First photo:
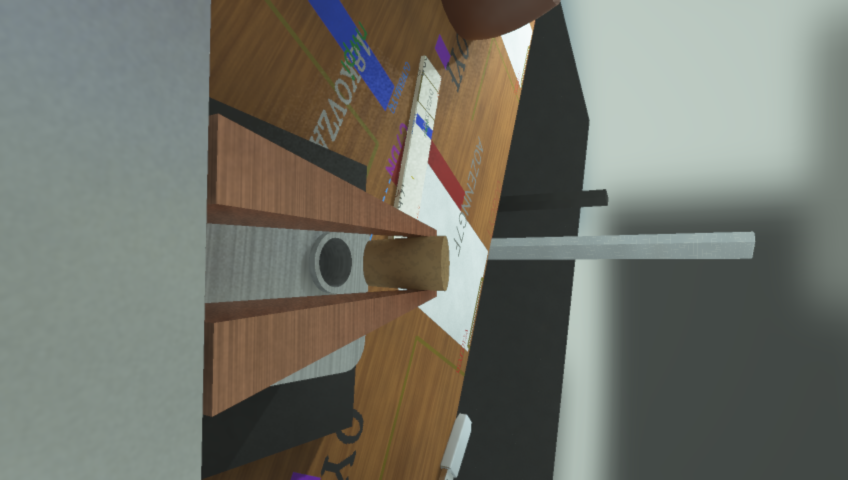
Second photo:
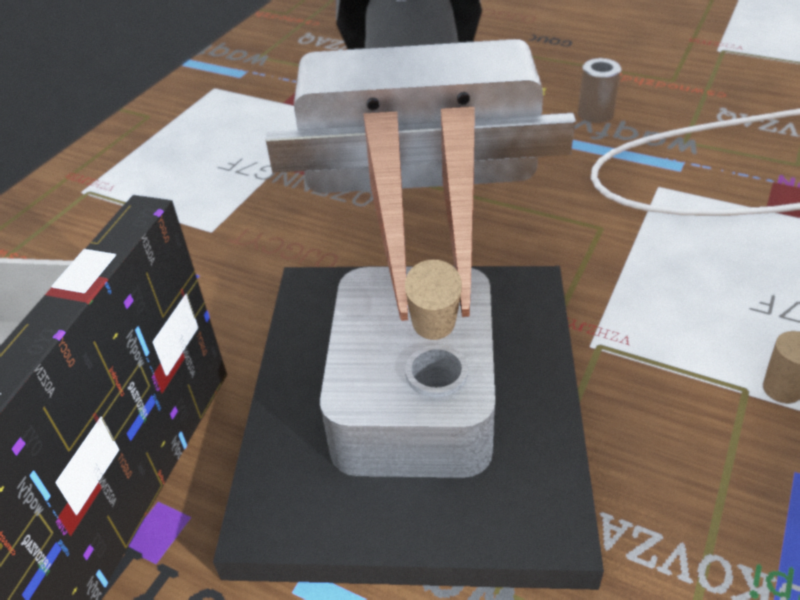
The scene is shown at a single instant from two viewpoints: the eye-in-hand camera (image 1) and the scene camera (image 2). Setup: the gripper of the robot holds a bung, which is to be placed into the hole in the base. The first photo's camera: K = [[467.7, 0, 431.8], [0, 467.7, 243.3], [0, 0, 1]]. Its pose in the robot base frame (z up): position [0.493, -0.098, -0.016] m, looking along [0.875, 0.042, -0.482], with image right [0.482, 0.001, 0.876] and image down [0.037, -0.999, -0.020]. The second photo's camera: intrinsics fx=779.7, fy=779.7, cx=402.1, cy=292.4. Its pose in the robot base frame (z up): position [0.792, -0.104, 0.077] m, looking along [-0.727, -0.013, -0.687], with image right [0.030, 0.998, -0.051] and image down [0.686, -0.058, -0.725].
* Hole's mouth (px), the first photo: [336, 262]
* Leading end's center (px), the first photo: [370, 263]
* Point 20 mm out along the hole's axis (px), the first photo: [384, 262]
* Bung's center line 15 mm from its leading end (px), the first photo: [416, 263]
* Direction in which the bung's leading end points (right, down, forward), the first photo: [-0.98, 0.01, 0.18]
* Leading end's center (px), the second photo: [433, 319]
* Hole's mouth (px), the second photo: [436, 368]
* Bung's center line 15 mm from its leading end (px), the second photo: [433, 298]
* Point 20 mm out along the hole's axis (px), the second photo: [435, 326]
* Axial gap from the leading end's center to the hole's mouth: 18.1 mm
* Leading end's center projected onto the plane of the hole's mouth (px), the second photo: [434, 357]
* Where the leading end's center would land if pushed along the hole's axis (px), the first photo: [326, 263]

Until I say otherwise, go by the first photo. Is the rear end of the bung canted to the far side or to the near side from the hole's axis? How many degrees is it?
18° to the far side

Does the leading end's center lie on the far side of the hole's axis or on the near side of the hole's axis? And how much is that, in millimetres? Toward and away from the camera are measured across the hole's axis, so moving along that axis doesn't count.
5.1 mm to the near side

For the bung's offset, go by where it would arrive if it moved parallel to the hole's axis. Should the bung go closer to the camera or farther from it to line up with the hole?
Farther

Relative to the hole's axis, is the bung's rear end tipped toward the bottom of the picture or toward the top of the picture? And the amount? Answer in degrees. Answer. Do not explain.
0°

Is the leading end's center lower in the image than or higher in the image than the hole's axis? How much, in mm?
0.2 mm lower

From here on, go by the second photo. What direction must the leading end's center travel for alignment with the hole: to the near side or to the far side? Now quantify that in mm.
5.0 mm to the near side
